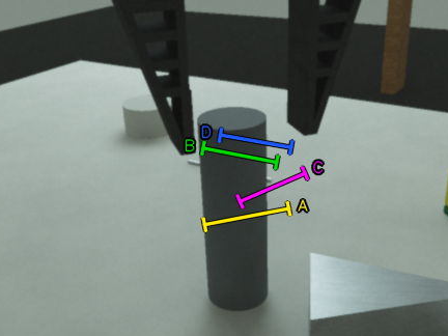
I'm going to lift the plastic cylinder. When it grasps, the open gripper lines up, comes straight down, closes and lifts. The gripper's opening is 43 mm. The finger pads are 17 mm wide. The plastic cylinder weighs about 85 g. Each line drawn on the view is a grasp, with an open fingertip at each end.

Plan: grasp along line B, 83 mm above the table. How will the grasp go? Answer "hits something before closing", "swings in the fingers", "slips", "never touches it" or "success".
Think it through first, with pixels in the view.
Open fingertips: [203, 148] and [276, 162]
Way in: clear.
The fingers overlap it by 21 mm from their tips.
Width at the pads: 33 mm
Once gripped, the pads press on it head-on.
Weight: about 85 g
Center of mass: [235, 211], 5 mm horizontally from the middle of where it's gripped
The pads can hold that.
Answer: success
